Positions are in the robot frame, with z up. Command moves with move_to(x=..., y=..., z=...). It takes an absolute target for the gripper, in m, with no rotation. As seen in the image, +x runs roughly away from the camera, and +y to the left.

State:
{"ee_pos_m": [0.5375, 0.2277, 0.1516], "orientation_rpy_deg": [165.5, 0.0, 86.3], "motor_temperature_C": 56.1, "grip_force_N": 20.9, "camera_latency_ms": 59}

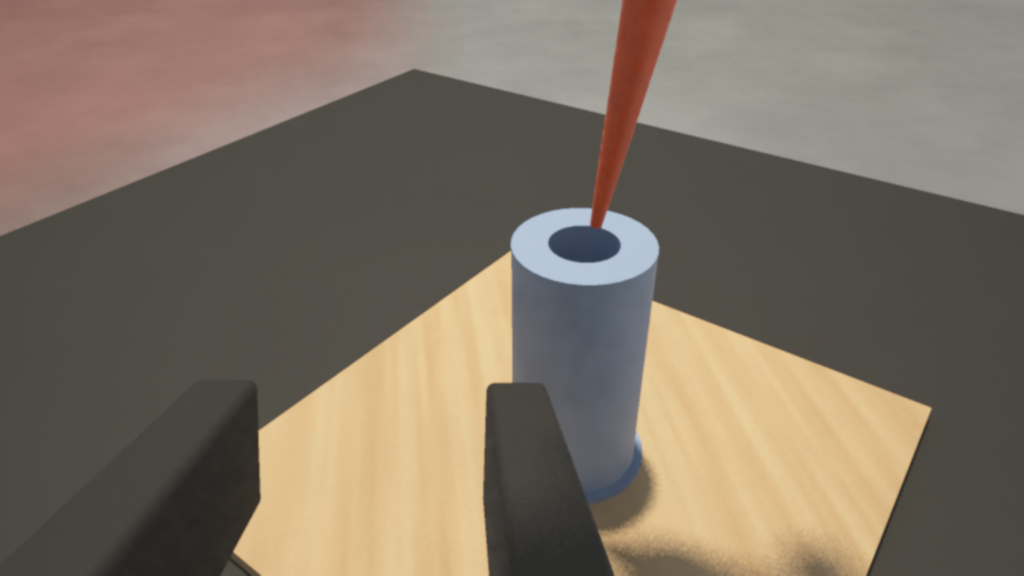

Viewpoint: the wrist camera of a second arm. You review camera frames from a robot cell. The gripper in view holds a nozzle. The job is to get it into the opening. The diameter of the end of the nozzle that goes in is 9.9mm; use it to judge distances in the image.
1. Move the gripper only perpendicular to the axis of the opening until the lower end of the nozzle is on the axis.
move_to(x=0.5512, y=0.2274, z=0.1516)
